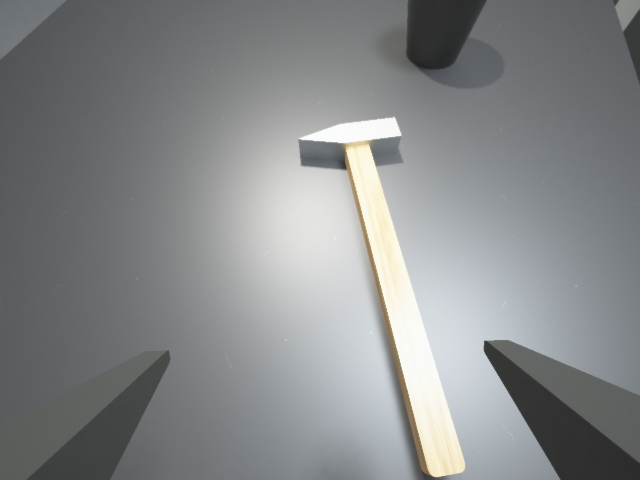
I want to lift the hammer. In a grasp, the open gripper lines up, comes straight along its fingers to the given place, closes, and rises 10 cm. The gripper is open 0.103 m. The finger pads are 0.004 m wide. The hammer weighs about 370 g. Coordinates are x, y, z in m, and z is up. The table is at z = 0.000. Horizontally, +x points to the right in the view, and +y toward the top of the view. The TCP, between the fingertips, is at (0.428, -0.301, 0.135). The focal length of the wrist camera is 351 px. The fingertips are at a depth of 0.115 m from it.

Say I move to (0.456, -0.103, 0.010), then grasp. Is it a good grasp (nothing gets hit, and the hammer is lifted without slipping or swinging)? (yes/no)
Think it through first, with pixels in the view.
Open fingertips: (300, 159) and (412, 156)
Their height above the table: 0.010 m
Way in: clear.
The fingers overlap it by 0.012 m from their tips.
Width at the pads: 0.023 m
Once gripped, the pads press on it about 10° from head-on.
Weight: about 370 g
Center of mass: (361, 157)
The pads can hold that.
Answer: yes
